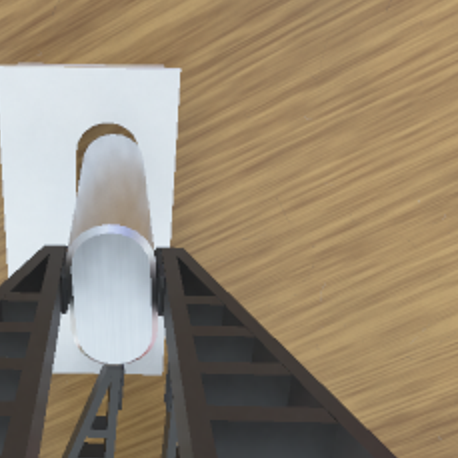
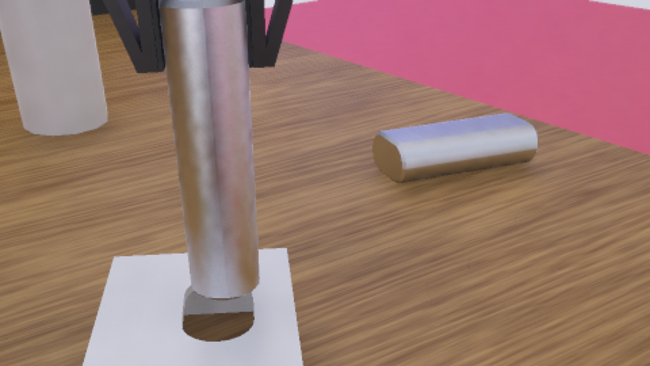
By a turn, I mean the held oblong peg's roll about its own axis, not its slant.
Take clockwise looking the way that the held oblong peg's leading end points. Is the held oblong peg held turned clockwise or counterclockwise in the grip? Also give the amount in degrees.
counterclockwise, 4°

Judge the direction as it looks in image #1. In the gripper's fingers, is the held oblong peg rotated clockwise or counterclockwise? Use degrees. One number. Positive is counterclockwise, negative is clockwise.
4

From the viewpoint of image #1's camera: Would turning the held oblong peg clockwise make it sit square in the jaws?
yes
